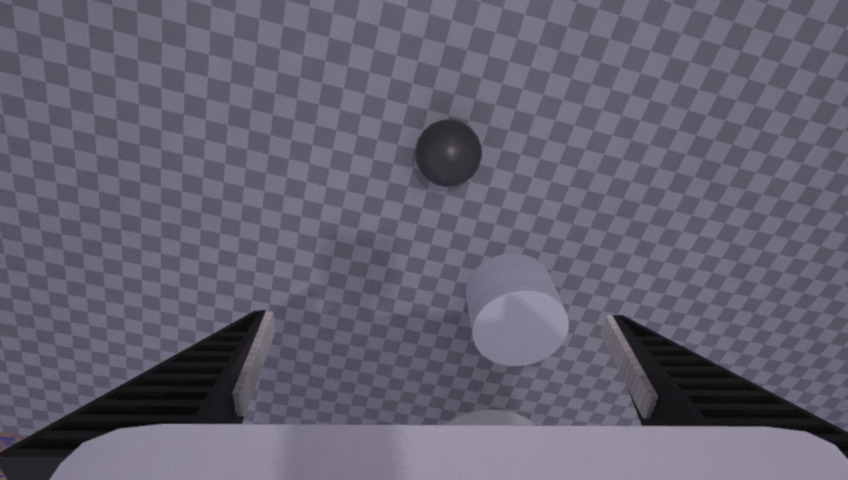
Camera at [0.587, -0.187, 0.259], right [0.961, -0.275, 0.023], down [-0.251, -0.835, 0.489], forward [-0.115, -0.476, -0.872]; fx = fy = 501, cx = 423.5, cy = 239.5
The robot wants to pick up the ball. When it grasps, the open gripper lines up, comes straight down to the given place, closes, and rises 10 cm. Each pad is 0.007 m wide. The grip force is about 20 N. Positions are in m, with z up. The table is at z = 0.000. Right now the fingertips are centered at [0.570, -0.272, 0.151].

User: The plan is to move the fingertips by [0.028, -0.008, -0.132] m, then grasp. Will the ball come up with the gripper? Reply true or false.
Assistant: true

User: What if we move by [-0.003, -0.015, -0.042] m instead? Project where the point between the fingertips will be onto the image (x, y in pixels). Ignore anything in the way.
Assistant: [437, 282]

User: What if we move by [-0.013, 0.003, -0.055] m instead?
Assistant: [397, 230]
